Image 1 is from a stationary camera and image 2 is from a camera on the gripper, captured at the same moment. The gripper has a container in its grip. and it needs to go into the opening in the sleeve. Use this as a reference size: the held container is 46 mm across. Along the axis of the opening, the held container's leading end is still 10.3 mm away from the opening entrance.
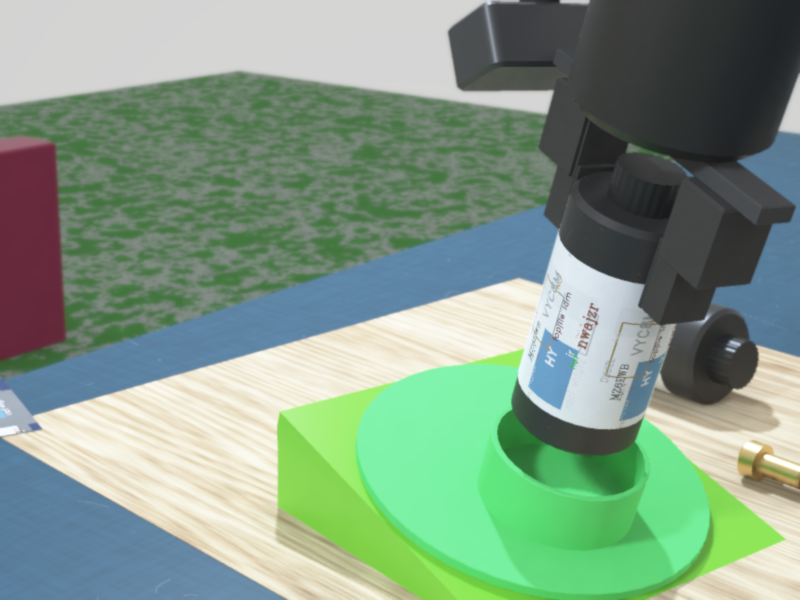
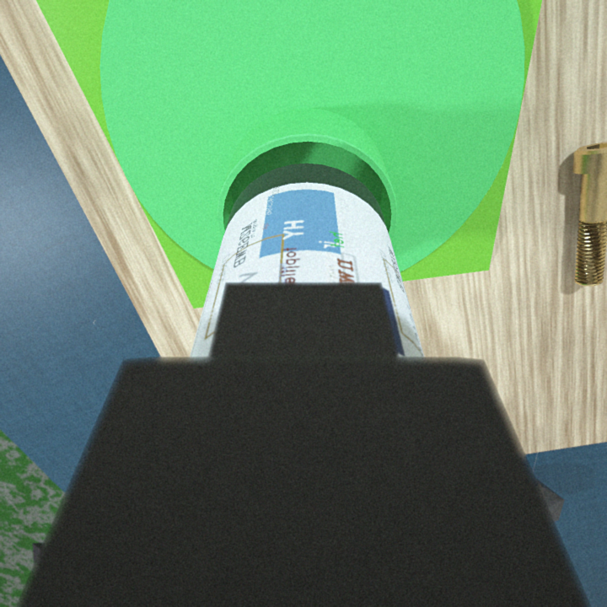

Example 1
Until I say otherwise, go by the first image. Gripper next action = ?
It's lined up and straight, so push it straight in.
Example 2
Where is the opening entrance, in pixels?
(571, 447)
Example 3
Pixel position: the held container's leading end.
(573, 418)
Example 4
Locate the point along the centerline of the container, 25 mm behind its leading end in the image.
(591, 360)
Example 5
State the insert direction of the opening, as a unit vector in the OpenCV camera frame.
[-0.20, 0.84, 0.50]
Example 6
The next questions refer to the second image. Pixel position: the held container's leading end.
(306, 236)
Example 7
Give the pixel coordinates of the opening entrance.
(307, 226)
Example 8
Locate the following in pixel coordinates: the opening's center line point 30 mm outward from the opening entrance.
(307, 286)
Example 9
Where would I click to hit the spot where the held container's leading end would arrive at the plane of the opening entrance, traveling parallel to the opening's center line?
(306, 218)
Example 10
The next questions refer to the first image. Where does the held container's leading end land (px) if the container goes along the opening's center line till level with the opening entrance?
(565, 442)
